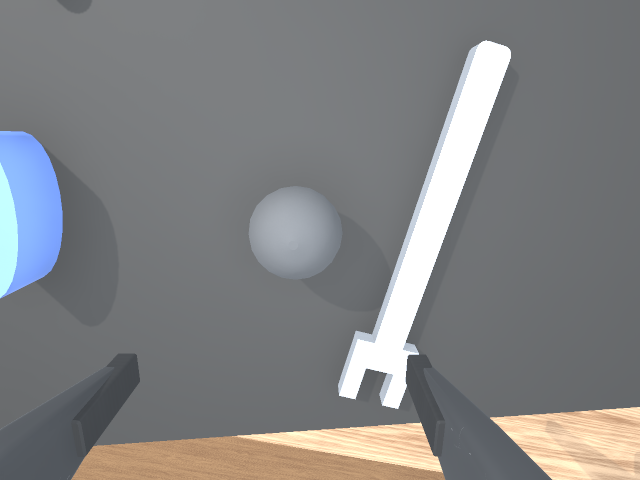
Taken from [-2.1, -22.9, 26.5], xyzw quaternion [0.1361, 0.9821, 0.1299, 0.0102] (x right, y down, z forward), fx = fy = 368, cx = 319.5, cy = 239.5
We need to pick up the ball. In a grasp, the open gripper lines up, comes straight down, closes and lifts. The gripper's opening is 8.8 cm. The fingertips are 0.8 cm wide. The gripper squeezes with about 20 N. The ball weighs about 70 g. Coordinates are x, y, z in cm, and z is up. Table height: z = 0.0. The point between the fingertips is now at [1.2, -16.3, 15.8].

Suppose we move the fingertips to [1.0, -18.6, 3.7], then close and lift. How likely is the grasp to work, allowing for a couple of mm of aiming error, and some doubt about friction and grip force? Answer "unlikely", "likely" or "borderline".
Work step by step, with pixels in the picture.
Open fingertips: [215, 221] and [355, 222]
Their height above the table: 3.7 cm
Way in: clear.
The fingers overlap it by 2.3 cm from their tips.
Width at the pads: 5.6 cm
Once gripped, the pads press on it about 15° from head-on.
Weight: about 70 g
Center of mass: [295, 232], 0.9 cm horizontally from the middle of where it's gripped
The pads can hold that.
Answer: likely

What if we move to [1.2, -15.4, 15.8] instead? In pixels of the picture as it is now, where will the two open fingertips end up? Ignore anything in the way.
[149, 389] and [411, 390]

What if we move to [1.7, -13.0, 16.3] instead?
[157, 459] and [416, 459]

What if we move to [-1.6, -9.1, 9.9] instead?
[294, 403] and [460, 403]
